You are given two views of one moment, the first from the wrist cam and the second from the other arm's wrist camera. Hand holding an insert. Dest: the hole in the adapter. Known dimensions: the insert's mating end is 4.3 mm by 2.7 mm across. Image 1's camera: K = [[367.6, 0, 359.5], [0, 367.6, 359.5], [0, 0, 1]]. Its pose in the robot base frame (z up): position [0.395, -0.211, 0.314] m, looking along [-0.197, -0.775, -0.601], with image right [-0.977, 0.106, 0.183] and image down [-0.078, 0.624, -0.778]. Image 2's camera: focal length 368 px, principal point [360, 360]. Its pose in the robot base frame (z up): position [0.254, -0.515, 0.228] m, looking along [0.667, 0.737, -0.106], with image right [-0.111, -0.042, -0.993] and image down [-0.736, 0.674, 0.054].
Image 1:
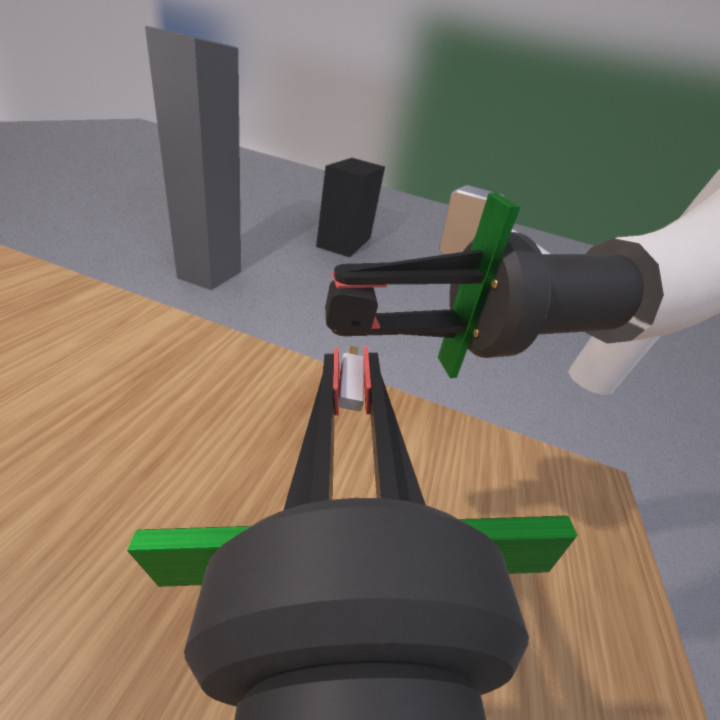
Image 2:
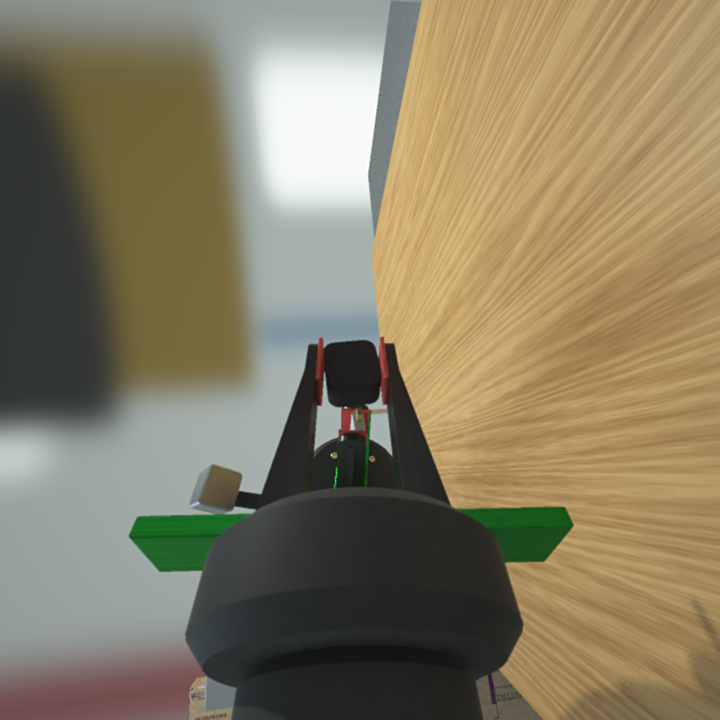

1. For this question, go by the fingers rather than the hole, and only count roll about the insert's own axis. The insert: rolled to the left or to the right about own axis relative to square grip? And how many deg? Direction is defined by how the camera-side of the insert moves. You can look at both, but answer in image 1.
Can't tell exactly from this view: probably between 3.0° left and 27.0° right. A closer look or another angle would help.
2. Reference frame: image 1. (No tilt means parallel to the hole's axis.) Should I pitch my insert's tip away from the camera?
No.
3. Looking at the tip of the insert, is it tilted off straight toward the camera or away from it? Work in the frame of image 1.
Away
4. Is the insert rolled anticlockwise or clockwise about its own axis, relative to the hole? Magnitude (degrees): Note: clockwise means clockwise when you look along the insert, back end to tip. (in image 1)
Unclear from this view: somewhere between 17.0° clockwise and 13.0° anticlockwise. A closer look or another angle would help.
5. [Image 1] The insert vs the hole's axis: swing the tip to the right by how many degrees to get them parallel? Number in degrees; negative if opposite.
-6.1
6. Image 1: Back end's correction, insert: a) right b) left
a
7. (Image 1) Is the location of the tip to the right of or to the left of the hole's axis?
left
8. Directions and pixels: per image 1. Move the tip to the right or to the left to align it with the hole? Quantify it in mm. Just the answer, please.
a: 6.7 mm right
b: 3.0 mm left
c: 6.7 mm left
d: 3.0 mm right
d
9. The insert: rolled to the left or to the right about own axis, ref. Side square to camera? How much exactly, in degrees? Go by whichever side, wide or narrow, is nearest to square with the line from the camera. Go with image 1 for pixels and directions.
Hard to tell from this view: probably between 4.0° left and 32.0° right. A closer look or another angle would help.
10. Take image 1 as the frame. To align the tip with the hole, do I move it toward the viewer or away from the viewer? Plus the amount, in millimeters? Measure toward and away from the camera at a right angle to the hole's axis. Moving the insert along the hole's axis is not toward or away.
1.7 mm away
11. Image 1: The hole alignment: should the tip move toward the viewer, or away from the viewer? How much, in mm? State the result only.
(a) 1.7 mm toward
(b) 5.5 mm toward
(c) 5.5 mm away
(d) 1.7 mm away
d
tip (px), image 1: [353, 348]
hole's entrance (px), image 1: [355, 323]
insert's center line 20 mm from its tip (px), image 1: [352, 373]
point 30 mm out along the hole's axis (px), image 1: [361, 358]
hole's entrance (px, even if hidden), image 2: [363, 388]
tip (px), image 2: [359, 411]
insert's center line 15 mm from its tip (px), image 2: [357, 423]
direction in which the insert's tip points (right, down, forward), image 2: [0.07, -0.58, -0.81]
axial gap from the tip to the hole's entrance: 23.6 mm
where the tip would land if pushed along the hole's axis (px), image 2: [361, 383]
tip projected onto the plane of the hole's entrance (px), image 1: [349, 321]
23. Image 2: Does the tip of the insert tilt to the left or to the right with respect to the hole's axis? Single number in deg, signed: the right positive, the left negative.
2.6
